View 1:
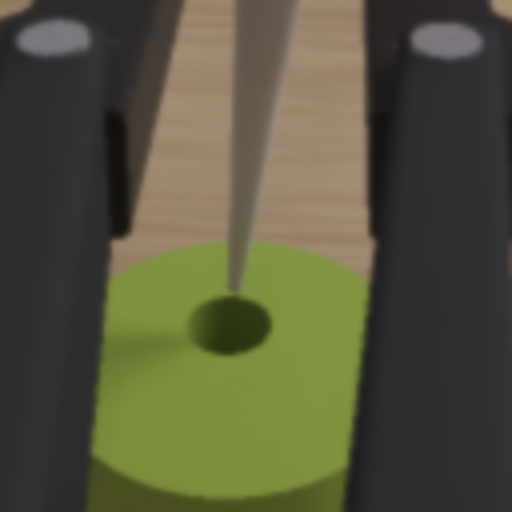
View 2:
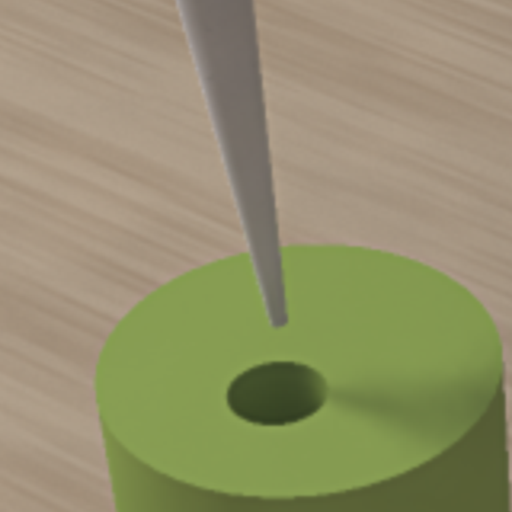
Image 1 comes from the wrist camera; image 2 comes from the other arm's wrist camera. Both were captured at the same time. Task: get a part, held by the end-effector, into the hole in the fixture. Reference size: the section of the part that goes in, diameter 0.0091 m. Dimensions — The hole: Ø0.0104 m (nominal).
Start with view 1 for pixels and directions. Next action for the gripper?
Tilt the part's top 5° left, pivoting on its tip. Move the part 1 mm left and 2 mm farther from the camera. Then push it straight in.
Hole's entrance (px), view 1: x=229, y=325
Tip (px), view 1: x=234, y=288
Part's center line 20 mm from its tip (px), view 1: x=251, y=143
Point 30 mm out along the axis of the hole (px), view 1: x=230, y=109
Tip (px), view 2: x=279, y=322
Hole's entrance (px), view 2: x=277, y=393
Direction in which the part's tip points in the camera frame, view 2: [0.08, 0.76, 0.64]
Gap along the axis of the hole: 7 mm
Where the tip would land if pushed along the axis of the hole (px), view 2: x=285, y=378
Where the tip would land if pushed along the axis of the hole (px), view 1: x=234, y=338
